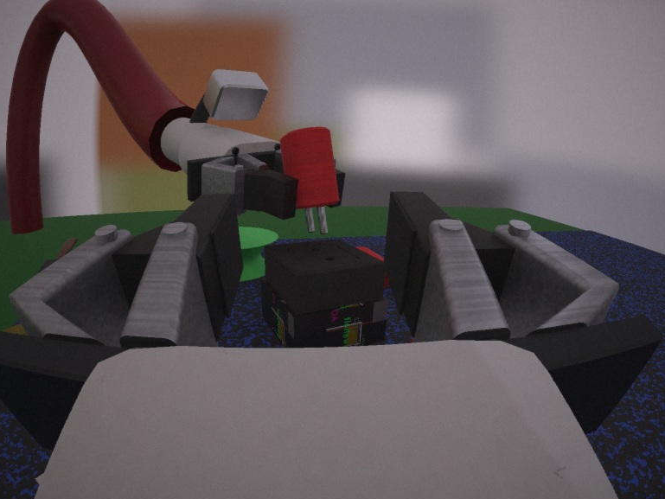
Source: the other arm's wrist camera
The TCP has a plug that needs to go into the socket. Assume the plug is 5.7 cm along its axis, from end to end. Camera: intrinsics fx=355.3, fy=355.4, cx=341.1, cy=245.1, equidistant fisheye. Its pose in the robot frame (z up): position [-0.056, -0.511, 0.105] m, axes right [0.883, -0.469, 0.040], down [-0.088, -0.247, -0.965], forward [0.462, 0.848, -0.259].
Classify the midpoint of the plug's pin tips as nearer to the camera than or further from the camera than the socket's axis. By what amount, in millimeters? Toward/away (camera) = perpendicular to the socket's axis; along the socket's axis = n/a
4.6 mm further
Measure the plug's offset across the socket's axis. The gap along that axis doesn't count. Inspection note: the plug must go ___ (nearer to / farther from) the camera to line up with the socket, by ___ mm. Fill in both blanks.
Nearer to, 4.6 mm
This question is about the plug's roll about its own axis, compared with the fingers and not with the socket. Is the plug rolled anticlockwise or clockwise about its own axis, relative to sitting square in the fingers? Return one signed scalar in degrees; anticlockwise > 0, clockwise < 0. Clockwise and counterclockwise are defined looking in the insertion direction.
-22
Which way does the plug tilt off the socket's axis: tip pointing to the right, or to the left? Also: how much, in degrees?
9 deg right
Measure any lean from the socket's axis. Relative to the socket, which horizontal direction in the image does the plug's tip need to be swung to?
Left
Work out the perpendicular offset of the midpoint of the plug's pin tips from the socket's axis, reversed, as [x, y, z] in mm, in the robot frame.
[0.7, -5.4, 0.0]
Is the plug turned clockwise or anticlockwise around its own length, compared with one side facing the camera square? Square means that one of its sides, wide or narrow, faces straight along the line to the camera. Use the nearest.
Anticlockwise
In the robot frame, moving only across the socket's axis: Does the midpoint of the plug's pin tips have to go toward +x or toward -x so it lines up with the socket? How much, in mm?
0.7 mm +x
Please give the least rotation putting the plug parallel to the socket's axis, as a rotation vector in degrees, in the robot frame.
[10, 6, 0]
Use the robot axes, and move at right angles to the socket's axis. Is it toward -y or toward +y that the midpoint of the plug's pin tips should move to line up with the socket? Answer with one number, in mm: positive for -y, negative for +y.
5.4
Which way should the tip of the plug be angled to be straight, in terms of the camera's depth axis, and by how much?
Away from the camera, 7°
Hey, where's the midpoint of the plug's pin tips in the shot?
[317, 233]
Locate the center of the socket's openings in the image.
[322, 254]
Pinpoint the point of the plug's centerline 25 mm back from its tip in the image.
[311, 189]
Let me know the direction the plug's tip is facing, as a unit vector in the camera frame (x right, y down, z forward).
[0.13, 0.98, 0.15]
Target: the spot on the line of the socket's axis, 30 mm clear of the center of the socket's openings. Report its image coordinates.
[323, 200]
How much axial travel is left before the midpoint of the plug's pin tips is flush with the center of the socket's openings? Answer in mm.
11.0 mm
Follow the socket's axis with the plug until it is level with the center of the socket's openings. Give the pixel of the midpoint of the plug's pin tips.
[317, 251]
